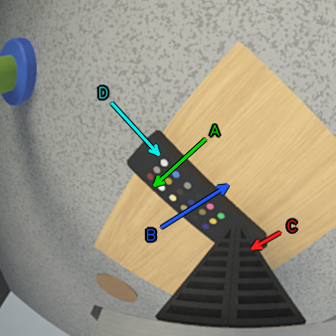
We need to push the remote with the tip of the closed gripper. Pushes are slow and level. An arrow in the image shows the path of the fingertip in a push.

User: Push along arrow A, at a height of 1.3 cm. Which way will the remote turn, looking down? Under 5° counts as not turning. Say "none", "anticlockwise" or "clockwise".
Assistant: anticlockwise
